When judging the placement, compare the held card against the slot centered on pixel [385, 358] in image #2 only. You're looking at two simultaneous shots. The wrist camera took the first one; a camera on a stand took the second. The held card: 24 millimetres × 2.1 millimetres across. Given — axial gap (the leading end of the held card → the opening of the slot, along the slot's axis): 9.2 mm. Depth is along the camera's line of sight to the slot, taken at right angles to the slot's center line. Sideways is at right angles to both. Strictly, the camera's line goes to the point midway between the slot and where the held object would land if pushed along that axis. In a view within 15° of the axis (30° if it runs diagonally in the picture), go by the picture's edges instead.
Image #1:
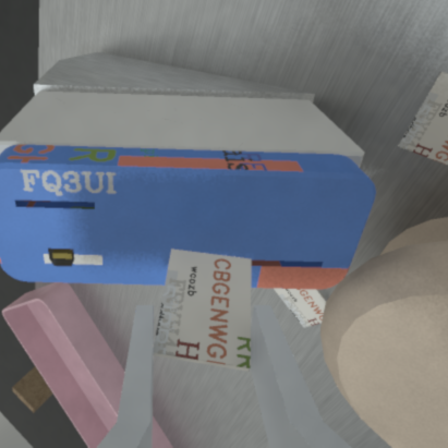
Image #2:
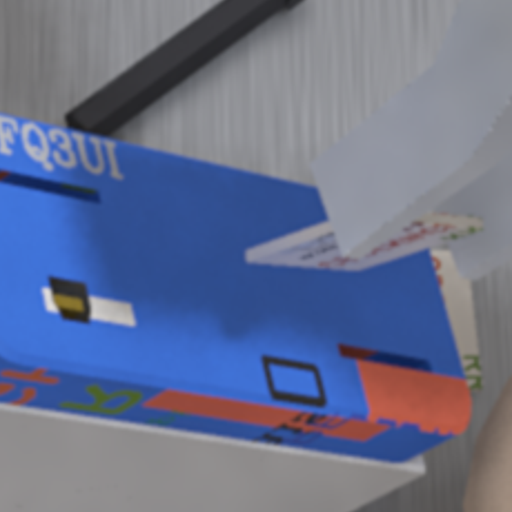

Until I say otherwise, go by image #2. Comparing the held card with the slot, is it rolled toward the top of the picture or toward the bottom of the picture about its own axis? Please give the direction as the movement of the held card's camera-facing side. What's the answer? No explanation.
Down
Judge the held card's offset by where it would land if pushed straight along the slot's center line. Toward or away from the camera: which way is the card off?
Toward the camera
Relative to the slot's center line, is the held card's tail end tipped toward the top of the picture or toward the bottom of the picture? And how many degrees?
9° down
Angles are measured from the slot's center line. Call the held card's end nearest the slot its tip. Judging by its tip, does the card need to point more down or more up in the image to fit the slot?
down
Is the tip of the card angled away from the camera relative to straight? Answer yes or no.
yes
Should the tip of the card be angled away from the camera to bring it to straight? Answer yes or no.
no
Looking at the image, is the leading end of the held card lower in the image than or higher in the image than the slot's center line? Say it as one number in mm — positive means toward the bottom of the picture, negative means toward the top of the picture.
-22
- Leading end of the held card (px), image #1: [210, 255]
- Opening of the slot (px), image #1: [286, 263]
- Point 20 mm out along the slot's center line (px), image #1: [305, 309]
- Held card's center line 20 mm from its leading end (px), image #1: [204, 316]
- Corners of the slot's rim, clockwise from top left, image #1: [250, 259], [323, 261], [321, 267], [249, 265]
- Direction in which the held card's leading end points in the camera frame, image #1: [0.17, -0.70, 0.70]
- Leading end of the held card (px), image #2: [301, 260]
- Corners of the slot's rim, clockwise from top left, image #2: [336, 343], [429, 360], [432, 373], [340, 356]
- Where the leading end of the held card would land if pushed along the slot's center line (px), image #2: [263, 284]
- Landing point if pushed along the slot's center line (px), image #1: [207, 236]
